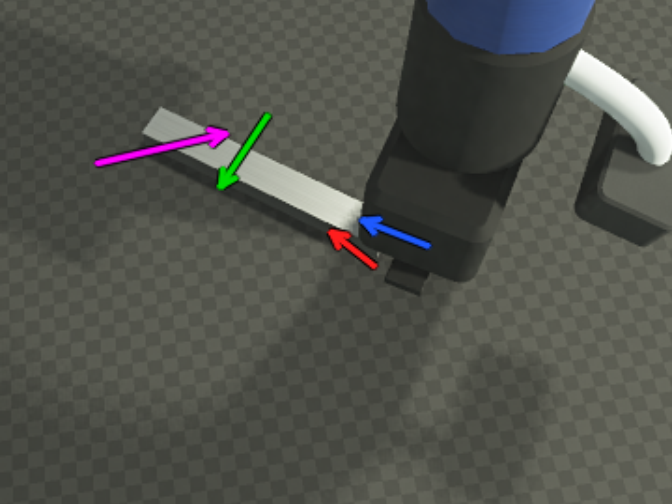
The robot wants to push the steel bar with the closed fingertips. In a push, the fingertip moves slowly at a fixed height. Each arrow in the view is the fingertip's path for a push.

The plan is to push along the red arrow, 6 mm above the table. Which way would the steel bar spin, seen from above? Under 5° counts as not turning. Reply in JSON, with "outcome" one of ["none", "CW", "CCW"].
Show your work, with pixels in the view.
The push goes from (374, 266) to (331, 232).
In the view, it goes mostly left.
The center of mass is at (265, 180).
The push's line passes through the center of mass.
Pushing left, through the center of mass, slides it with almost no turn.
Answer: {"outcome": "none"}
